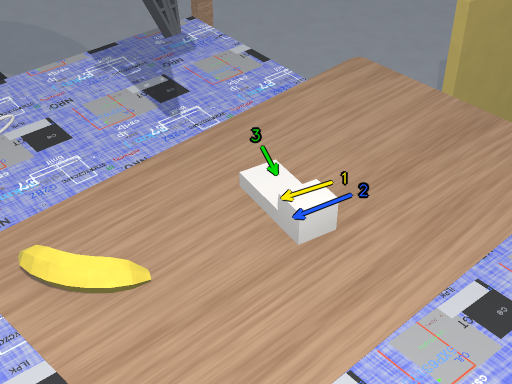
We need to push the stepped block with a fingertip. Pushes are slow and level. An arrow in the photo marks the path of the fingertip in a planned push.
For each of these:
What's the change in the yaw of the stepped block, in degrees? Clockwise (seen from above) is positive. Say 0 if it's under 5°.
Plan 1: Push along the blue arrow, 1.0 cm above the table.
32
